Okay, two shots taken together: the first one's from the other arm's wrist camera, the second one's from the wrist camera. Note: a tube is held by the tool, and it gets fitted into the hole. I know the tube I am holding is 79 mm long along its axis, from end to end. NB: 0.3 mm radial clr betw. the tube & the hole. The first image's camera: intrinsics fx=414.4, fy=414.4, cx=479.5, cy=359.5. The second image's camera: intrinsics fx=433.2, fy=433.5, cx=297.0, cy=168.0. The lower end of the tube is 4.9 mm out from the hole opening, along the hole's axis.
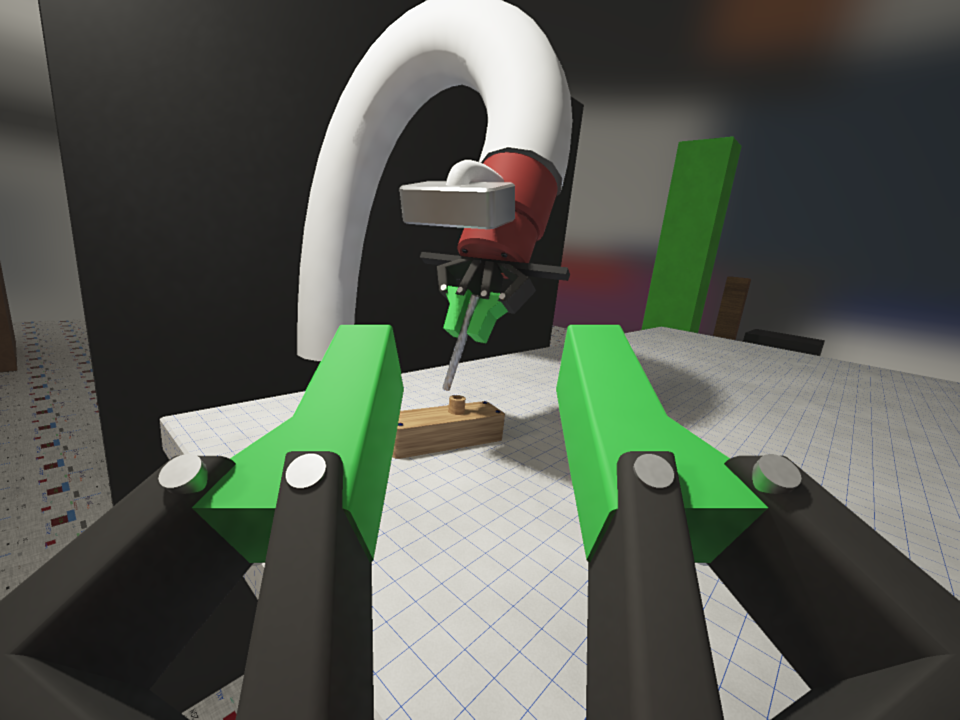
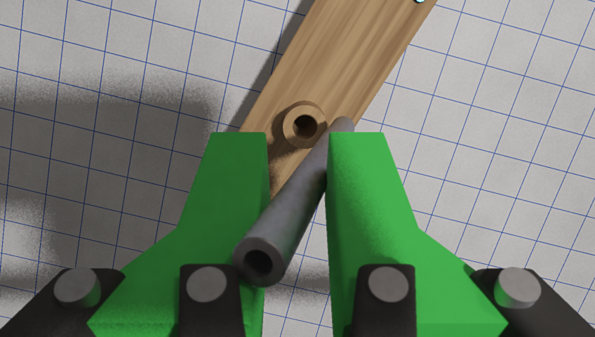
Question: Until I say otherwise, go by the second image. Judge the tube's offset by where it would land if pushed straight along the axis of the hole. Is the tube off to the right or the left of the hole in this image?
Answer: The right
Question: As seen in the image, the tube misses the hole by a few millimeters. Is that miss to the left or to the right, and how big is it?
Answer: To the right, 10.9 mm
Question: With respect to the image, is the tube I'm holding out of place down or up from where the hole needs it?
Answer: up
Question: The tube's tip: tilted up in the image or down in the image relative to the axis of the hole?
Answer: up
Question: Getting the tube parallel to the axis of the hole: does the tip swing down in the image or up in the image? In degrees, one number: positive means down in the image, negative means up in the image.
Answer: 2.1
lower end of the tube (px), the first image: [446, 388]
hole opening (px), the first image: [457, 397]
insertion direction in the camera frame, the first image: [-0.10, 0.96, 0.25]
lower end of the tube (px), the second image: [343, 127]
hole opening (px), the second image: [305, 127]
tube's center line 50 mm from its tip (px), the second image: [307, 183]
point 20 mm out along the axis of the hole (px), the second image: [306, 140]
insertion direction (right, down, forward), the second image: [0.00, -0.26, 0.96]
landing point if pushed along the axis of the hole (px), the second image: [341, 124]
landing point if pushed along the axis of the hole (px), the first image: [445, 394]
